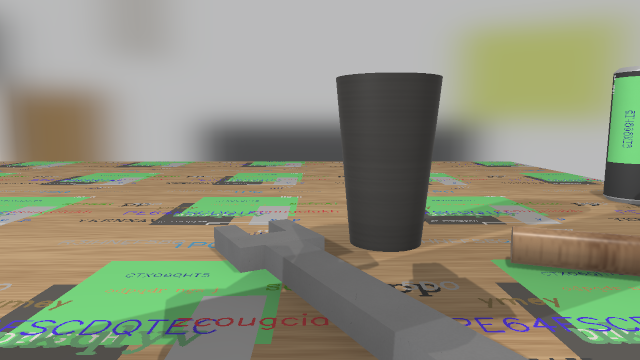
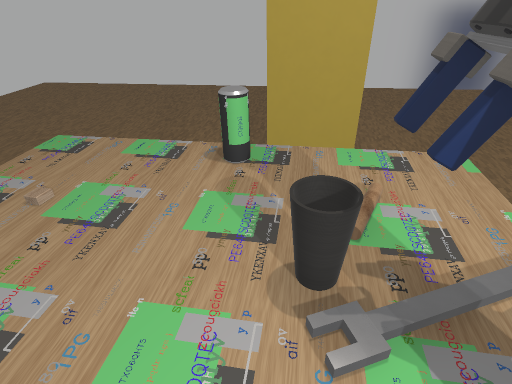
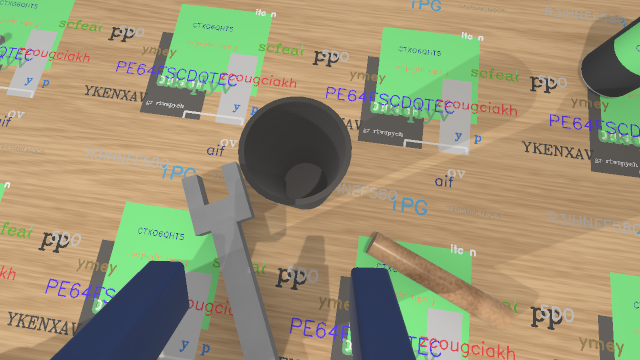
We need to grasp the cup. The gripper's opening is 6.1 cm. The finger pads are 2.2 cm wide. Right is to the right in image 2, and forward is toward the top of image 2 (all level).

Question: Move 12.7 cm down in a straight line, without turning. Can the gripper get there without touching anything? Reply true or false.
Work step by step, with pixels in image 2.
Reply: Path of the gripper's tip: (418, 142) to (387, 254)
Height above the table: 16.0 cm to 3.3 cm
Nothing is in the way.
Answer: true
